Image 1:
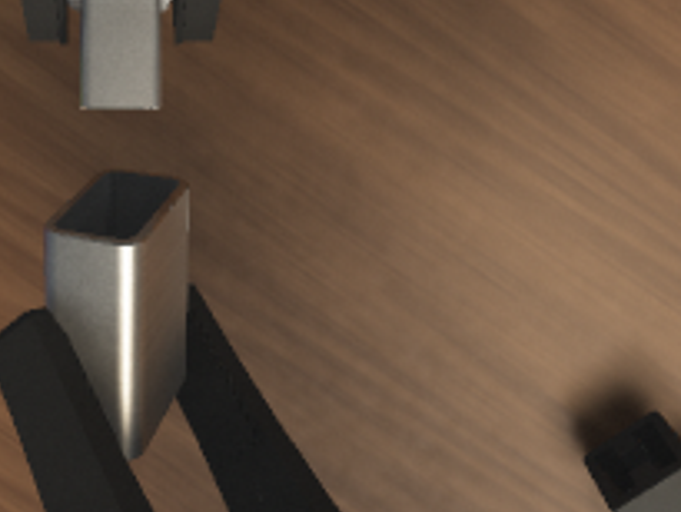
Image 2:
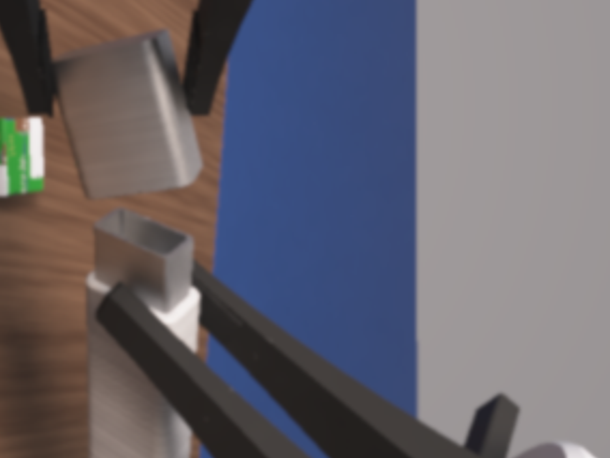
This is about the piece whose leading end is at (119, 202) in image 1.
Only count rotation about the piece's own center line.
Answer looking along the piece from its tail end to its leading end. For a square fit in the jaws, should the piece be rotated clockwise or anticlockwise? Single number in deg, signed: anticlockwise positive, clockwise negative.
19
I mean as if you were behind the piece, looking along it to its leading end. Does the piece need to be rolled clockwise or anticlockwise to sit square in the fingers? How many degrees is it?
Anticlockwise, 19°
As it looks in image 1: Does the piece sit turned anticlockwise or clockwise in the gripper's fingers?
Anticlockwise
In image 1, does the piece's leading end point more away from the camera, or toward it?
Toward
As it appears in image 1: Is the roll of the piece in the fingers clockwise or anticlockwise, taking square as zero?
Anticlockwise
